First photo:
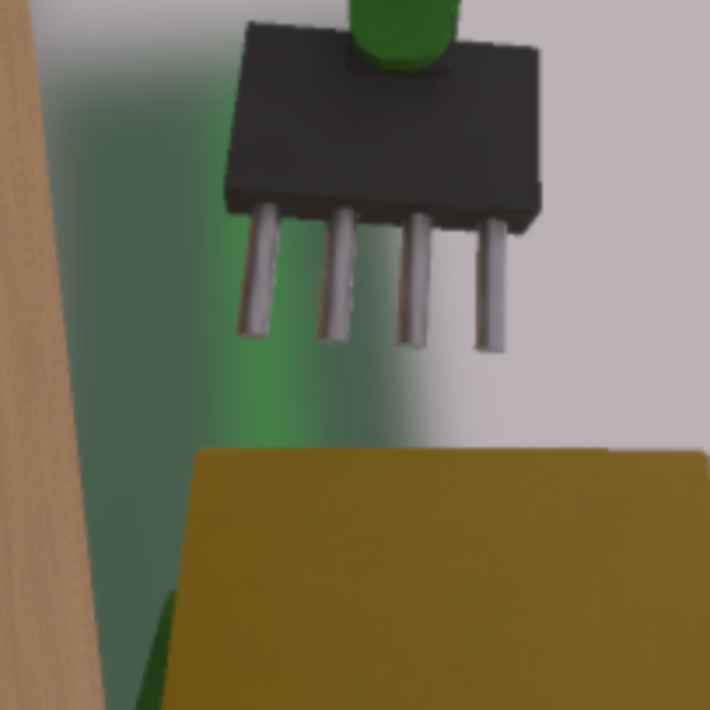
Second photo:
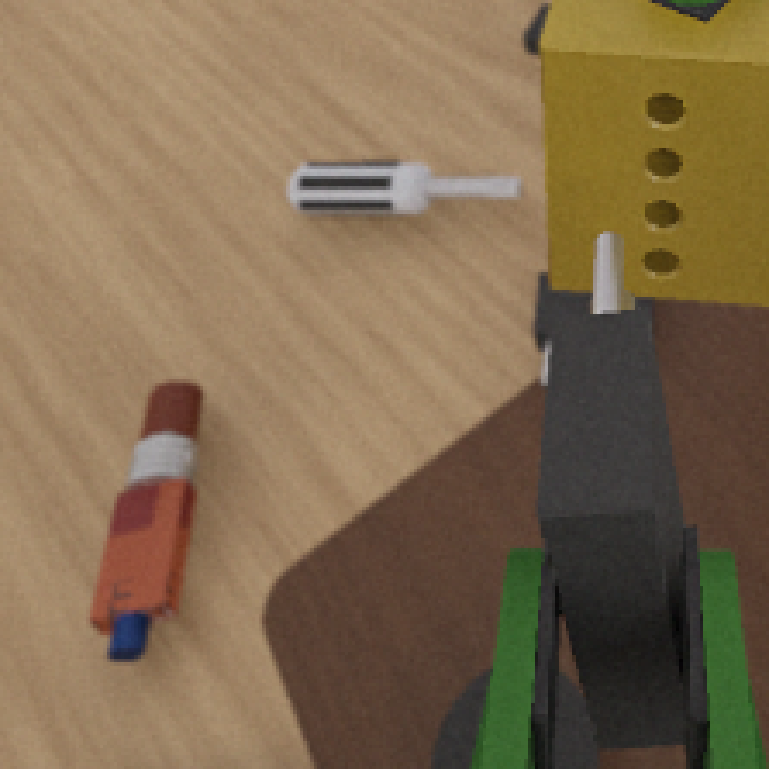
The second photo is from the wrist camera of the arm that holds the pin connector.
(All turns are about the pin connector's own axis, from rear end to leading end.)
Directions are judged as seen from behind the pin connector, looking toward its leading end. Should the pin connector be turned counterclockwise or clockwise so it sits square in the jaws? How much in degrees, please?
8 deg clockwise
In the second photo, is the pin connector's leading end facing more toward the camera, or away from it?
away
